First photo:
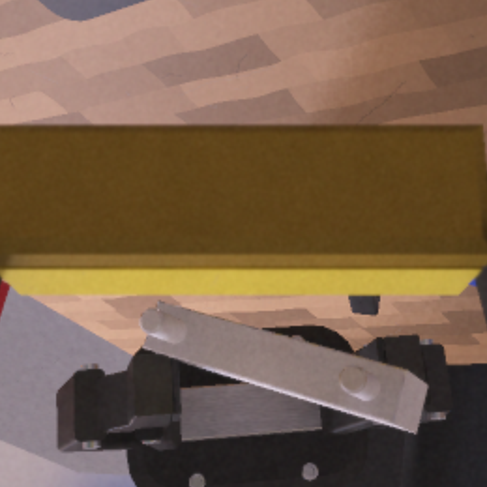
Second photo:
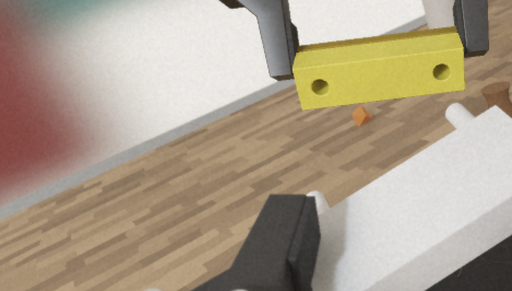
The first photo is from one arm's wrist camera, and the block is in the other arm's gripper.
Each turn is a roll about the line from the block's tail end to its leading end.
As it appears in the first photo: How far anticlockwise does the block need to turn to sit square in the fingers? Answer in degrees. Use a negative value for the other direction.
23
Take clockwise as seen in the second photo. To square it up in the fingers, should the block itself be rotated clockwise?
Yes
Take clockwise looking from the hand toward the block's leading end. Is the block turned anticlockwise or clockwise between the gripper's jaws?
Anticlockwise
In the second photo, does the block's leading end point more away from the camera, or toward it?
Away
